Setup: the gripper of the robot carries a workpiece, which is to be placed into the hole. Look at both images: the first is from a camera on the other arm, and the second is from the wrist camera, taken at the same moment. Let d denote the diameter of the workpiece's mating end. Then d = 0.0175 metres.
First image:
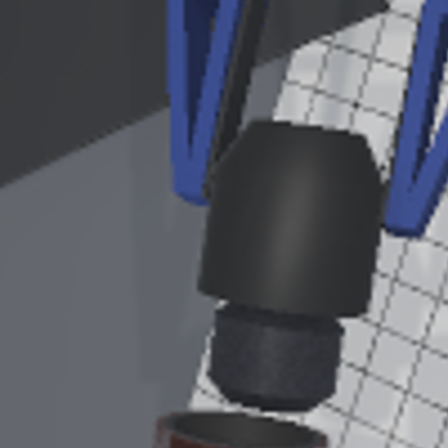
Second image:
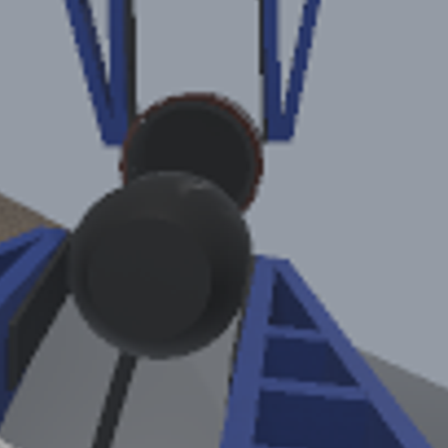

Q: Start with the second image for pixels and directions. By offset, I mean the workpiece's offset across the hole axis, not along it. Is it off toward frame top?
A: No
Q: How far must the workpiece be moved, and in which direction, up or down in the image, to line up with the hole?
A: 11.5 mm up
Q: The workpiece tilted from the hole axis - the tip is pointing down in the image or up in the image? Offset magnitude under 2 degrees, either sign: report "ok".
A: ok
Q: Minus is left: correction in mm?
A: 1.4 mm
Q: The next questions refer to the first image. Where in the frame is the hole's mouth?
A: [242, 430]
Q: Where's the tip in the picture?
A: [268, 402]
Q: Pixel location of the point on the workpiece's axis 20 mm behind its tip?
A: [289, 255]
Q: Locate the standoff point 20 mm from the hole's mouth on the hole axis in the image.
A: [261, 272]
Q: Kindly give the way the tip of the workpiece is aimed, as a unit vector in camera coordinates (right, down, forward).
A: [-0.16, 0.97, 0.19]
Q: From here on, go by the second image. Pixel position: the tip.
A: [181, 241]
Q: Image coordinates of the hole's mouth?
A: [190, 165]
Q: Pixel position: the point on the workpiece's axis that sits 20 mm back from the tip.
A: [165, 259]
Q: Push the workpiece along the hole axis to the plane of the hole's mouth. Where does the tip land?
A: [182, 239]
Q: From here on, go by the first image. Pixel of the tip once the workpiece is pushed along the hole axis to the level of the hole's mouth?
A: [266, 415]
